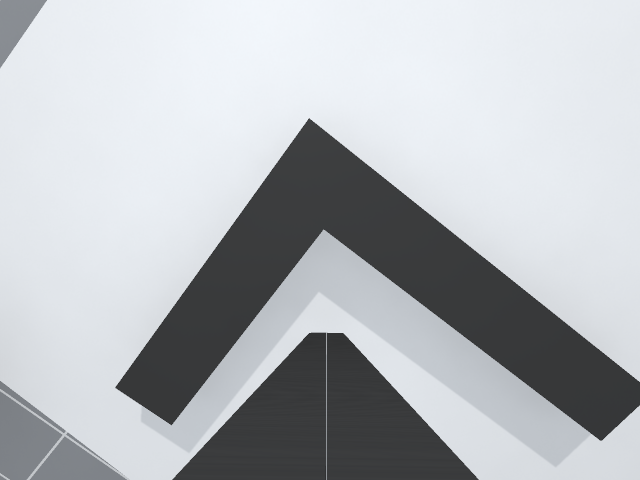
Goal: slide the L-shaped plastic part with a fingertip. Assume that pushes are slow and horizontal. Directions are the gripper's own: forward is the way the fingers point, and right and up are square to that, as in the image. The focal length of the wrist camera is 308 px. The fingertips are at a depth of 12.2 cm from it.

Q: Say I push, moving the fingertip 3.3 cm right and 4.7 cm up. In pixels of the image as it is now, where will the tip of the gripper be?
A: (415, 218)

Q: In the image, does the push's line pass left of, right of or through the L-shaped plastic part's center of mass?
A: Through it

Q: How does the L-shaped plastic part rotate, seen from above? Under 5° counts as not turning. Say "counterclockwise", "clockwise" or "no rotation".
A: no rotation
